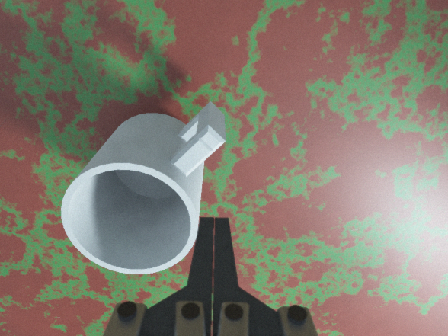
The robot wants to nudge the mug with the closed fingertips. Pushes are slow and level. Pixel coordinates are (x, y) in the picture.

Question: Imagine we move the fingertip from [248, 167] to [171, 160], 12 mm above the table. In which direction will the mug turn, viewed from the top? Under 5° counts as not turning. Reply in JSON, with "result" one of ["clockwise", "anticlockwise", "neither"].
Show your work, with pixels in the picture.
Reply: In the picture, it goes mostly left.
The center of mass is at [153, 175]. Projected to the push's height, it's at [159, 160].
The push's line passes through the center of mass.
Pushing left, through the center of mass, slides it with almost no turn.
Answer: {"result": "neither"}
